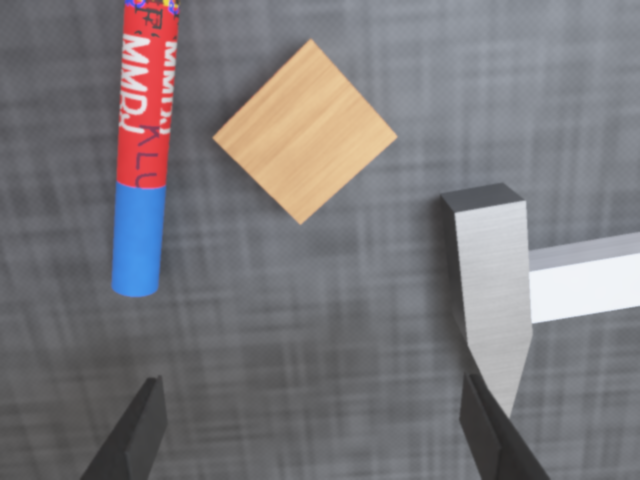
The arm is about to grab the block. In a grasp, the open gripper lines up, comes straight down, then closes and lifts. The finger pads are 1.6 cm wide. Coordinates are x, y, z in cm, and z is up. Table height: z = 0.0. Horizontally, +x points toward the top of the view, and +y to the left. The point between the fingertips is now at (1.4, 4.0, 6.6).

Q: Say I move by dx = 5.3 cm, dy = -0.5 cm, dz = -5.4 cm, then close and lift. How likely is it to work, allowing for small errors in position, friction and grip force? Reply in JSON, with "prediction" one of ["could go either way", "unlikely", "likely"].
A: {"prediction": "unlikely"}

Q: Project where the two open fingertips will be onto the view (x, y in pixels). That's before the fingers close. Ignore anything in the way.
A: (203, 164) and (448, 163)
